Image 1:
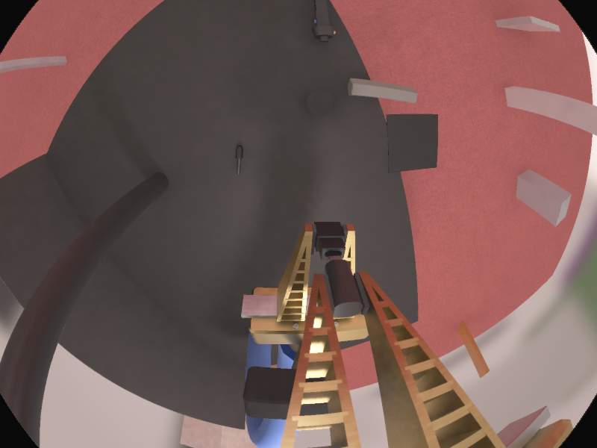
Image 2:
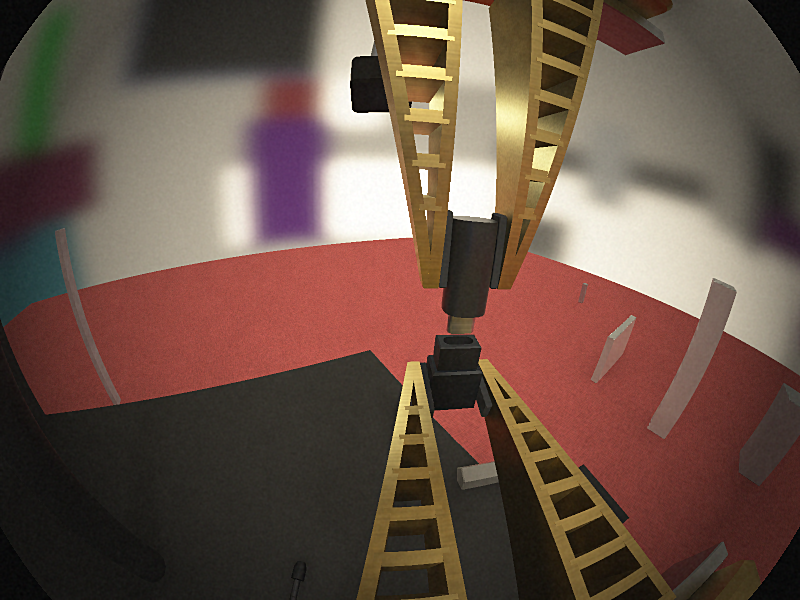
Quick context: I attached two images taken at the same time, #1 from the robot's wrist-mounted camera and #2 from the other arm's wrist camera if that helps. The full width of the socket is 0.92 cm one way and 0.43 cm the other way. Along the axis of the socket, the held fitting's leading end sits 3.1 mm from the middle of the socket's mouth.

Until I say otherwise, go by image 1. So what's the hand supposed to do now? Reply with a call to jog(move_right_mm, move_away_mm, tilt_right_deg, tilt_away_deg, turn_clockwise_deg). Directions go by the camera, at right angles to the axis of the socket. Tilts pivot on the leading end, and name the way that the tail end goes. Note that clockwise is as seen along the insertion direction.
jog(0.0, 0.0, 0, 0, 0)
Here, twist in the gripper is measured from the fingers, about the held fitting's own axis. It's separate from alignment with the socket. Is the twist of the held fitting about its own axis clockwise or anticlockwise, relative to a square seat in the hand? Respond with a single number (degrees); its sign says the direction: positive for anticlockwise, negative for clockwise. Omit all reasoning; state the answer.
0.0
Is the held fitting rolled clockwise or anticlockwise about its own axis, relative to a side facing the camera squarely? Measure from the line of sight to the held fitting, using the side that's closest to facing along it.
Clockwise
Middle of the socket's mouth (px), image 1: [333, 254]
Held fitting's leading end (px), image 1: [334, 258]
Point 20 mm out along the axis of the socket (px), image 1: [340, 282]
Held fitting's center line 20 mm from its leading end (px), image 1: [342, 288]
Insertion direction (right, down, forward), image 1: [-0.05, -0.53, 0.85]
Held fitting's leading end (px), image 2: [459, 331]
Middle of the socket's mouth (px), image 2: [458, 340]
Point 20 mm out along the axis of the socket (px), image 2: [467, 275]
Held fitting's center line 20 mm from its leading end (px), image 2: [469, 264]
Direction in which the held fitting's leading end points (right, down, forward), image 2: [-0.04, 0.91, 0.40]
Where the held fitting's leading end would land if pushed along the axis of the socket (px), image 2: [458, 340]
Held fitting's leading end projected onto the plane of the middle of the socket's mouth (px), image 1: [333, 254]
